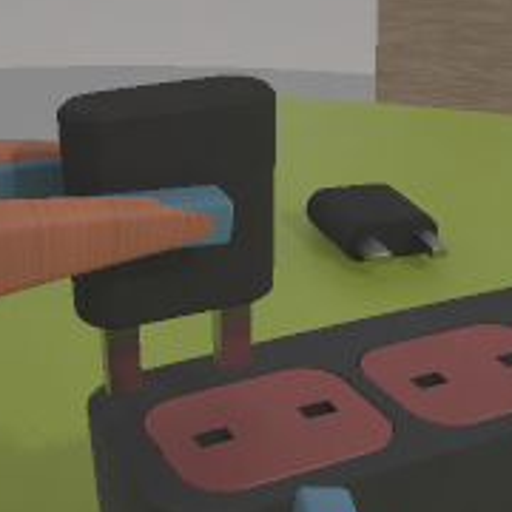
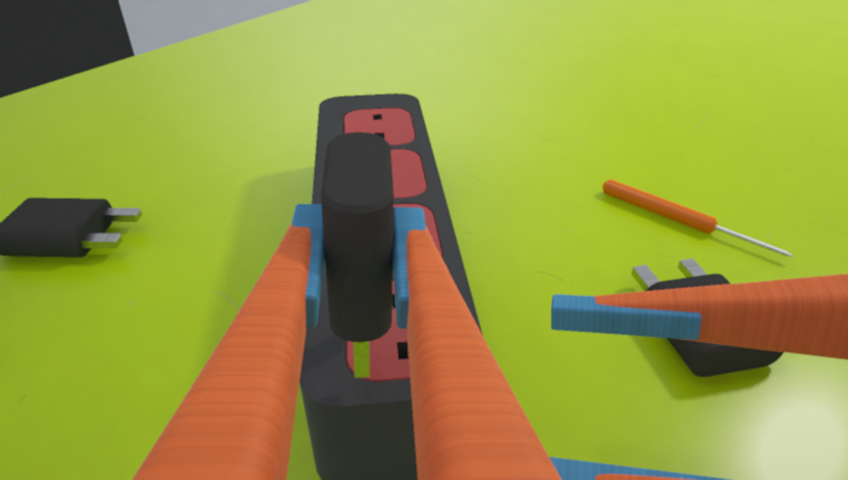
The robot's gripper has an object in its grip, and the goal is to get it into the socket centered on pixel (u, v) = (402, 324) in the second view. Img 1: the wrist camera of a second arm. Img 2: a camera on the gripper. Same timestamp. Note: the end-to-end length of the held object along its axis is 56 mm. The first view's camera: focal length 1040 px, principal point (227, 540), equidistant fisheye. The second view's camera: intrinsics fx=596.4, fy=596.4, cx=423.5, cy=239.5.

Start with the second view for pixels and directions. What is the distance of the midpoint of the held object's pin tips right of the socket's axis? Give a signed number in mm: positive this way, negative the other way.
-12.0
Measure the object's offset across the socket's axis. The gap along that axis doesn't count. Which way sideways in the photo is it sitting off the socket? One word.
left
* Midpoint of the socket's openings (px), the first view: (266, 422)
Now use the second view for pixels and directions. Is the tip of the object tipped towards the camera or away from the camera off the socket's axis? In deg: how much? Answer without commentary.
0 deg
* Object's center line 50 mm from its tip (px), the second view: (358, 187)
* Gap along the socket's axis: 7.2 mm
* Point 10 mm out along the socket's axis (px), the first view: (266, 376)
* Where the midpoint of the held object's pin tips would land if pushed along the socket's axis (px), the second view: (364, 357)
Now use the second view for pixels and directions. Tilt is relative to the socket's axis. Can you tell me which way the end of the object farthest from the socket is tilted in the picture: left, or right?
Right
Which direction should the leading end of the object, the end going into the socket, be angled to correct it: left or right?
right
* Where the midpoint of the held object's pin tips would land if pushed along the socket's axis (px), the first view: (180, 409)
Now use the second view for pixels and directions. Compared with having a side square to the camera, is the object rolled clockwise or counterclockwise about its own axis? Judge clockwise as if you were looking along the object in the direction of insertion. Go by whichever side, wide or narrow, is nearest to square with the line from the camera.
Clockwise
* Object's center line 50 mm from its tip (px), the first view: (169, 126)
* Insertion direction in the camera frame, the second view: [0.01, 0.81, 0.58]
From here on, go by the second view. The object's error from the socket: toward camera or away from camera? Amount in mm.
Toward camera, 12.7 mm.
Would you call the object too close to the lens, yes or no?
Yes
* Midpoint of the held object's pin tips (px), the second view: (362, 340)
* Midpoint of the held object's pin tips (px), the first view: (178, 377)
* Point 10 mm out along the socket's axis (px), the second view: (401, 300)
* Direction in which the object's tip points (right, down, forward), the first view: [0.01, 0.76, 0.65]
